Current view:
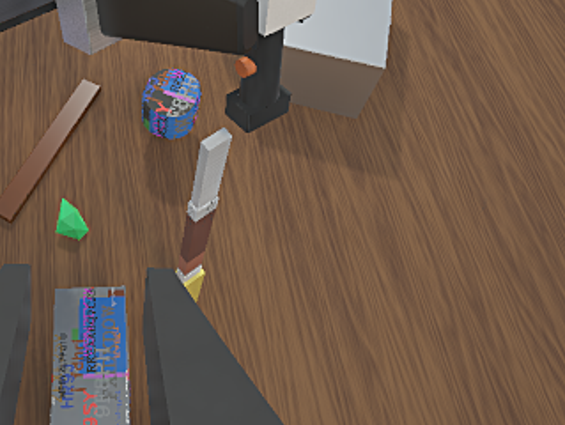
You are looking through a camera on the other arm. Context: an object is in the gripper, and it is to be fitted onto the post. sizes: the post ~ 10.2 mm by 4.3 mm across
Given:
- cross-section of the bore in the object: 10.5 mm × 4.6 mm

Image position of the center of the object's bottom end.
(256, 112)
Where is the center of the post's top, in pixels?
(216, 138)
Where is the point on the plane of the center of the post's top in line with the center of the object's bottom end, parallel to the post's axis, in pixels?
(250, 134)
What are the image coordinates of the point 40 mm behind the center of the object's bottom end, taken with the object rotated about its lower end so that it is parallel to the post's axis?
(280, 32)
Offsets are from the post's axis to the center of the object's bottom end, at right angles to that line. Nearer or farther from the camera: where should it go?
nearer
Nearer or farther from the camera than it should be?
farther
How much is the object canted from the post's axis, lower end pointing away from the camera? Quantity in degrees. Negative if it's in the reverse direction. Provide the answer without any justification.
-12.3
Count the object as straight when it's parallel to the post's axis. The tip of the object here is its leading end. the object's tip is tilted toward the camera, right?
yes
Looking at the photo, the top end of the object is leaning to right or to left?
left
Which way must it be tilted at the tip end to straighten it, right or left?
left
